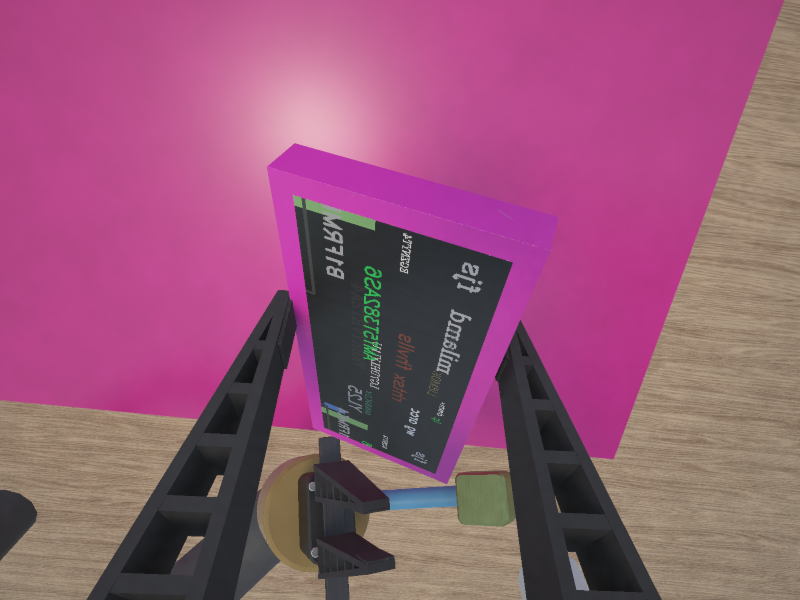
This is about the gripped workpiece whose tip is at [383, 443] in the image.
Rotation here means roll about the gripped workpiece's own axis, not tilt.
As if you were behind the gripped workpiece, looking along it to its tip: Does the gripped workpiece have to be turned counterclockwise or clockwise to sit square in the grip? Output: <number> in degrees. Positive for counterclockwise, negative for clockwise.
20

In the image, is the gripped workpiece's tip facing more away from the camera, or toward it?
Away

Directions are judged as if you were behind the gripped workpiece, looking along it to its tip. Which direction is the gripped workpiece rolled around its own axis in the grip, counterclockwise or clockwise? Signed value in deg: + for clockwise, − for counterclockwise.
20

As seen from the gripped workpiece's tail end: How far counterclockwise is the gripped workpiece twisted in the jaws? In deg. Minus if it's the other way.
-20
